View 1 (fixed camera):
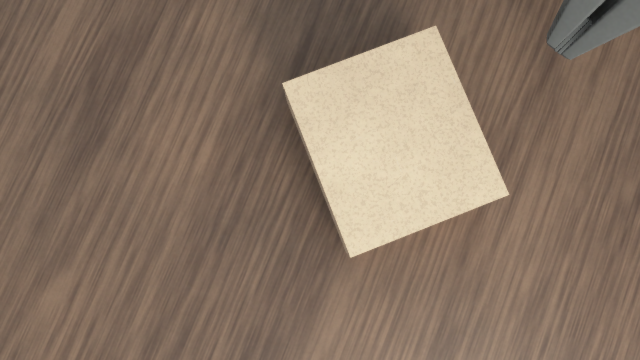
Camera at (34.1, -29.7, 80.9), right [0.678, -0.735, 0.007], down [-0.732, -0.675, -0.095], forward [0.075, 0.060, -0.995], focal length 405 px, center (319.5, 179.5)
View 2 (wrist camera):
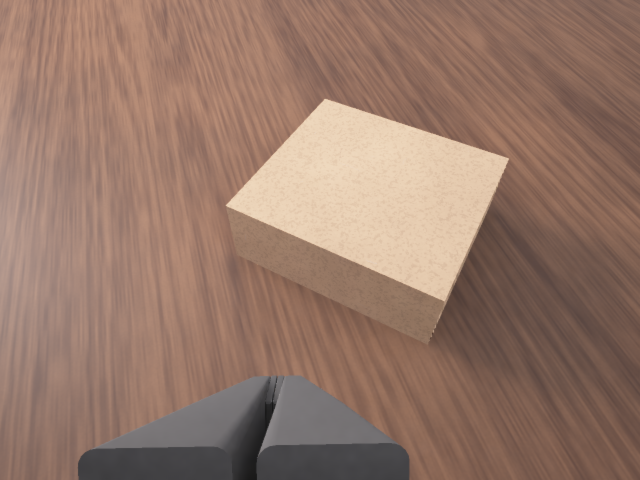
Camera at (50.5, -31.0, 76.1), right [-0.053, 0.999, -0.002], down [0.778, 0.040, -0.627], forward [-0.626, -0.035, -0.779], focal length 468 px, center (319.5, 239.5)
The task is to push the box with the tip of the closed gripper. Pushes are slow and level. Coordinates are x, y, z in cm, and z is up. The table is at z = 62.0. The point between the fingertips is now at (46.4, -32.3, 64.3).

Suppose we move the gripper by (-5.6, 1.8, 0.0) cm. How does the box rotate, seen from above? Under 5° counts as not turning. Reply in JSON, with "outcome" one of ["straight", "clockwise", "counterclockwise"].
{"outcome": "straight"}
